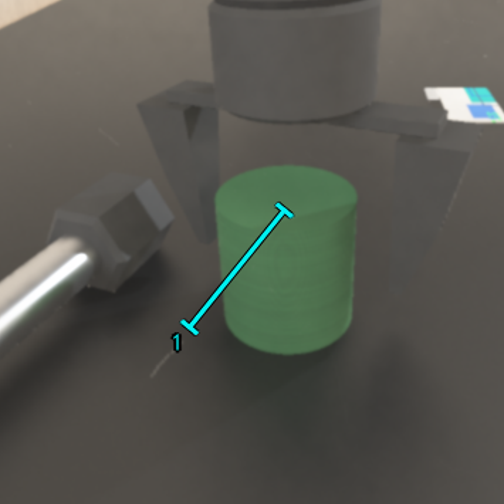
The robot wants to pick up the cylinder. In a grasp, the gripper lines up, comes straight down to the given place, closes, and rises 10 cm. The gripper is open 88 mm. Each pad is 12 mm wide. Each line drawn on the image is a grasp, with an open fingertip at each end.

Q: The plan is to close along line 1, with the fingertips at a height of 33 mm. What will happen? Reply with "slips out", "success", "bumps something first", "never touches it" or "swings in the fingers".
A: success
